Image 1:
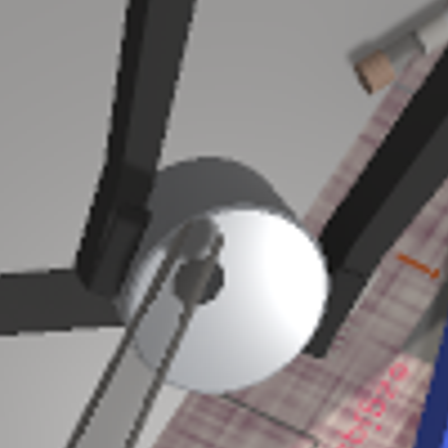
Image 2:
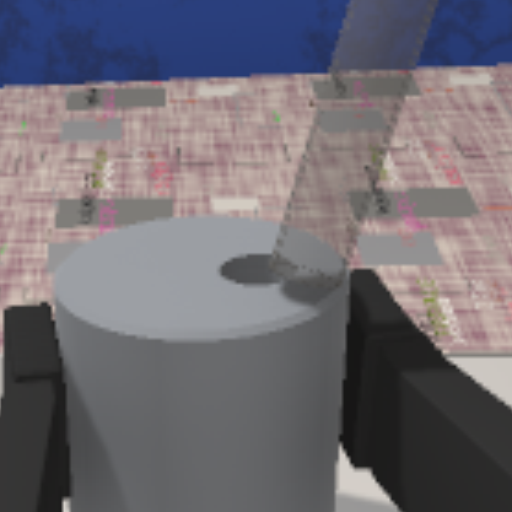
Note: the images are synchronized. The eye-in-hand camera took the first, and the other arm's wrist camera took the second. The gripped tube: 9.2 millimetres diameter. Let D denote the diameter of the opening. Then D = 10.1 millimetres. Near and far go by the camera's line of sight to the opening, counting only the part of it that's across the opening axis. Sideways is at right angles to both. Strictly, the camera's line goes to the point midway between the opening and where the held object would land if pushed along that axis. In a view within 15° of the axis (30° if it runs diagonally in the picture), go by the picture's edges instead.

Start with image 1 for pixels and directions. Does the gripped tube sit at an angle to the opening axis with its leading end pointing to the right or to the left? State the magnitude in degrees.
right, 16°
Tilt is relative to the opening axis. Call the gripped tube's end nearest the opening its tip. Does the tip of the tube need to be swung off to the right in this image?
No.
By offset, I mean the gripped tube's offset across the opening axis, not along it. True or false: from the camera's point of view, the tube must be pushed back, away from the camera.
True
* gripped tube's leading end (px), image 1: (198, 242)
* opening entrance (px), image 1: (198, 281)
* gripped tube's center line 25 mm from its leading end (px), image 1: (178, 285)
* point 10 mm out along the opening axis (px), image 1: (208, 298)
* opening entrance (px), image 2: (258, 269)
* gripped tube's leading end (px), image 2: (305, 275)
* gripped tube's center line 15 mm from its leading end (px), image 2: (342, 158)
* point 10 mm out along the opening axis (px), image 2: (259, 197)
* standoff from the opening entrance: 2.0 mm
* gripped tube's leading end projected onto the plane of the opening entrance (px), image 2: (304, 290)
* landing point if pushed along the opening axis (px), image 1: (196, 239)
